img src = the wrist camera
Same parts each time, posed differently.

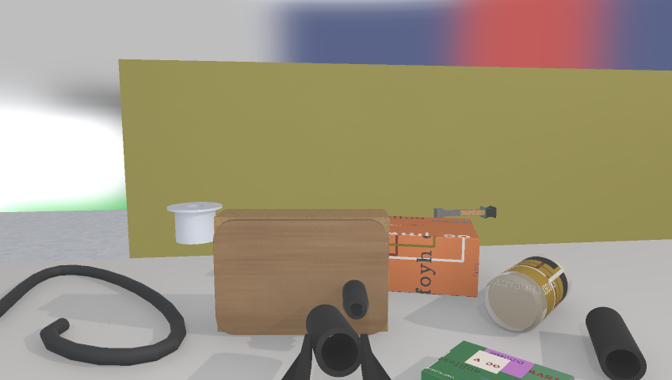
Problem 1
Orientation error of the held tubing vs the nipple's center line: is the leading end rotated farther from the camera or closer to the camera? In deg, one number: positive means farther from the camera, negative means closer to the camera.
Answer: +11

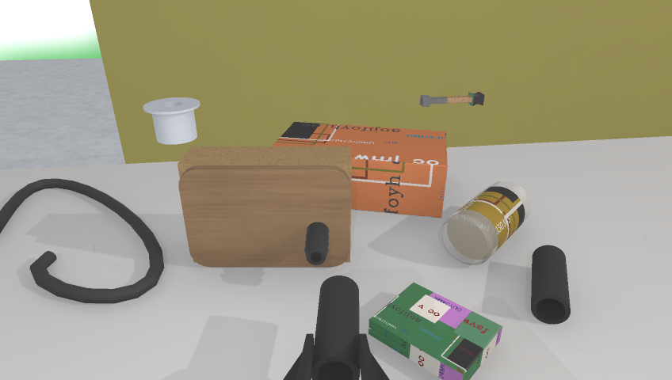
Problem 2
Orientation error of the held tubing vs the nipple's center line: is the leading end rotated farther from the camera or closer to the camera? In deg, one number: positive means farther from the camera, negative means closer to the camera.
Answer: 0

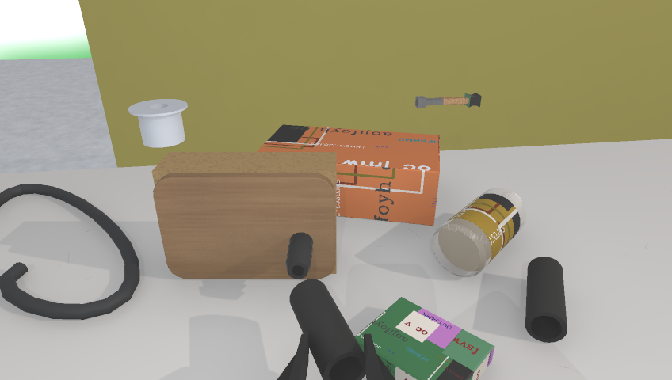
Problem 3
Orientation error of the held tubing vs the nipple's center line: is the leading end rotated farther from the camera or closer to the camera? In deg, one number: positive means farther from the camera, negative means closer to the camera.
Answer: +5

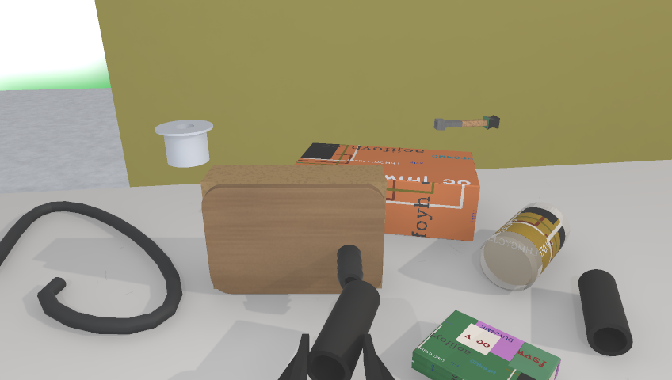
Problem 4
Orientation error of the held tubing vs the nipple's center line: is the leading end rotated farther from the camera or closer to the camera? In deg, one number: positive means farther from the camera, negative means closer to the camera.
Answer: +2

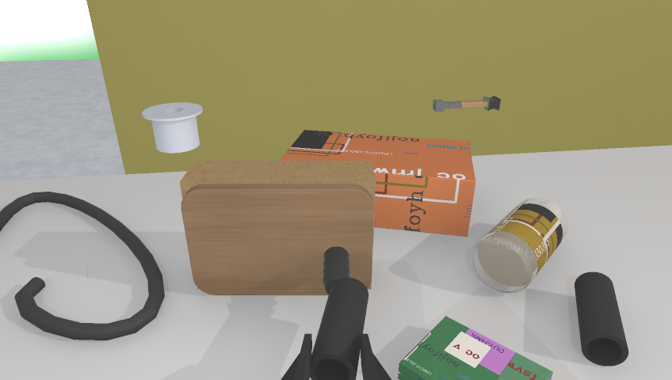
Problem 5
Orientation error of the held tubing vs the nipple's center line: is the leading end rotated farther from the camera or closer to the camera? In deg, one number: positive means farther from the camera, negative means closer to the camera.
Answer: +2

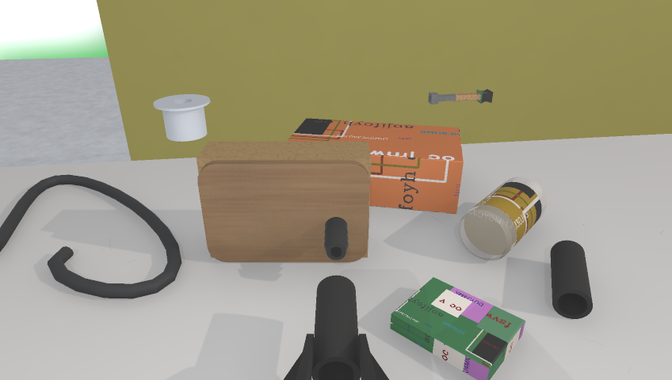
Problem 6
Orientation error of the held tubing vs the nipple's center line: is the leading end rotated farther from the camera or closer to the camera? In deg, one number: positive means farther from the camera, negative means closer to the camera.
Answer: 0

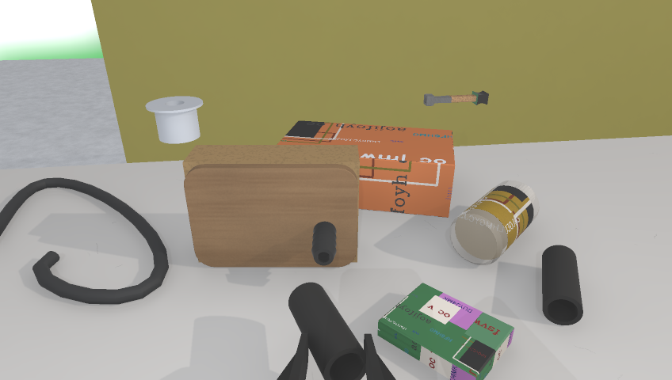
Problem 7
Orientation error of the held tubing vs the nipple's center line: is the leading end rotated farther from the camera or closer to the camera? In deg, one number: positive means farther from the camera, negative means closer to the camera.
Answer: +8

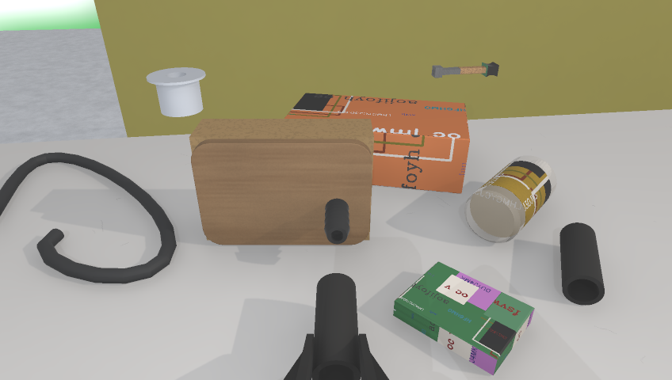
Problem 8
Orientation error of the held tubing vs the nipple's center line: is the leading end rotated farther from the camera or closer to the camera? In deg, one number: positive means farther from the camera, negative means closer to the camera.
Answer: 0
